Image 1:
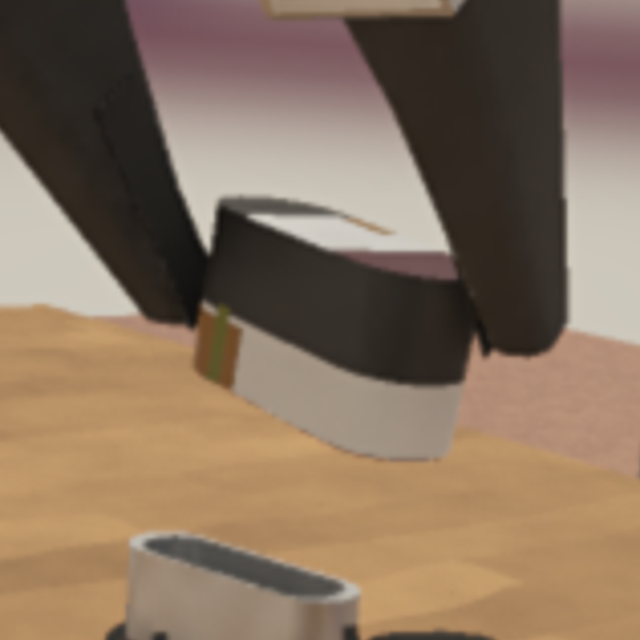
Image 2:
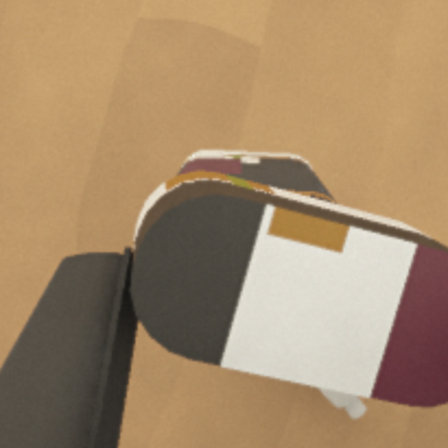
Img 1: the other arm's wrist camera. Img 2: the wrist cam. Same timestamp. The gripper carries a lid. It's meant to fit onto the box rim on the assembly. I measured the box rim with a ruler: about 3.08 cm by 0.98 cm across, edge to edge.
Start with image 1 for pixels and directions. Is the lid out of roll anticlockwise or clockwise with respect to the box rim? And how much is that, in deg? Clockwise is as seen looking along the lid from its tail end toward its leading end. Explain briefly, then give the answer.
Across its leading end, its midline runs from [259, 409] to [370, 404]
Matched to the box rim, that would run from [271, 414] to [358, 399]
So it's rolled about 13° clockwise
So: 13° clockwise
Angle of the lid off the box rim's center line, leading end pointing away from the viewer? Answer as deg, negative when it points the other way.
4
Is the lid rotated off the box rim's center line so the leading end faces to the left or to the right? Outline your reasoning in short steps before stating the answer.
Leading end at [316, 406]
10 mm back along its center line: [331, 319]
If it were straight, that would be at [323, 317]
The difference has a component of 8.8 px to the right
At about 9.15 px/mm, that's 8.8 / 9.15 = 1.0 mm
Its tail end leans asin(1.0 / 10) = 6° that way, so its leading end points to the left
So: left
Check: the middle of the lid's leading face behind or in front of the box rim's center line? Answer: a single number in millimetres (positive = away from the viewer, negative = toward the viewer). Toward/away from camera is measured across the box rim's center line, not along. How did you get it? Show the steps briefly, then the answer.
Image 1: leading end at [316, 406], box rim at [241, 565]
Image 2: leading end at [291, 260], box rim at [250, 271]
Let g be the gap along the axis, d the offset away from image 1's camera, and s the offset to the right in image 1
s ≈ 7.1 mm
In image 1 it looks 18.1 mm out along the axis: 0.96 g + 0.29 d - 0.01 s = 18.1
In image 2 it looks -1.1 mm out along the axis: 0.24 g - 0.8 d - 0.55 s = -1.1
Solving: g = 18.3 mm, d = 2.0 mm
So: 2.0
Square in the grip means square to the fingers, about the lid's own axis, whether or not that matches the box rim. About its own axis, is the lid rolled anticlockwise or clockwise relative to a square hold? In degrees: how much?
19° clockwise
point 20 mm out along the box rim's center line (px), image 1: [252, 391]
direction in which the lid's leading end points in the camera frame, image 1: [-0.16, 0.92, 0.35]
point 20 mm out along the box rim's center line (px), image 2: [251, 311]
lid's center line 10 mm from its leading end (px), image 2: [307, 281]
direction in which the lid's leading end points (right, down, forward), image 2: [-0.19, -0.16, 0.97]
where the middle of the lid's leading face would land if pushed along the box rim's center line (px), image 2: [283, 231]
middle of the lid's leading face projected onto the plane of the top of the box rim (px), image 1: [303, 564]
